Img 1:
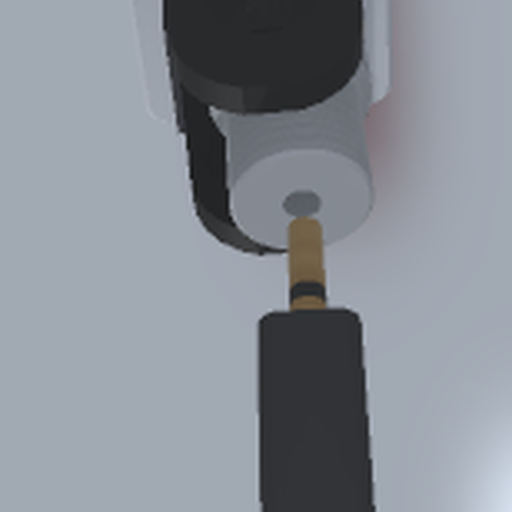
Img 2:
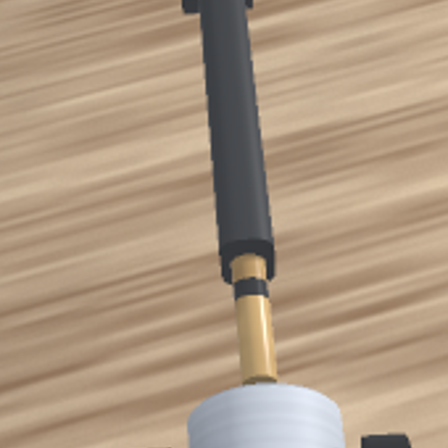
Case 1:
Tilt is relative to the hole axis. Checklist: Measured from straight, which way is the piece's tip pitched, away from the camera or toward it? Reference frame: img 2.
The tip is pitched 3° away from the camera.
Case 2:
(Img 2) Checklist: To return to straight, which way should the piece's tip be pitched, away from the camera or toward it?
The tip should be pitched 3° toward the camera.
